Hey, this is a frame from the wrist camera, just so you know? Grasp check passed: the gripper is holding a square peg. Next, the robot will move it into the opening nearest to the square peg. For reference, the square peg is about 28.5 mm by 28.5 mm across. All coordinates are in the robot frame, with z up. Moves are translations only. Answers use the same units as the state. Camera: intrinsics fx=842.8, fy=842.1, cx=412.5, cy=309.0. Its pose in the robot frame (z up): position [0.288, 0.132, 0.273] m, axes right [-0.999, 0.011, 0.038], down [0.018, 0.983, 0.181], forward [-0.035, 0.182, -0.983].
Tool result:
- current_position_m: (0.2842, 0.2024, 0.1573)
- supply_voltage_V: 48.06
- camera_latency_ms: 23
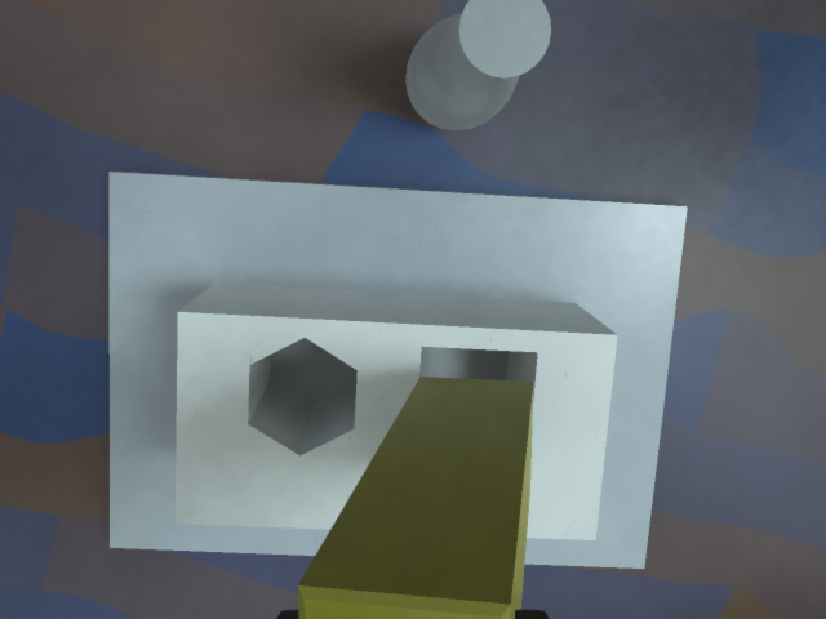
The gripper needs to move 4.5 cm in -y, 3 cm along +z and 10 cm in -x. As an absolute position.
(0.1842, 0.1574, 0.1873)
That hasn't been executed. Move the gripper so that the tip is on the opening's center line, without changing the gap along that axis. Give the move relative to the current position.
(-0.0011, -0.0035, 0.0000)
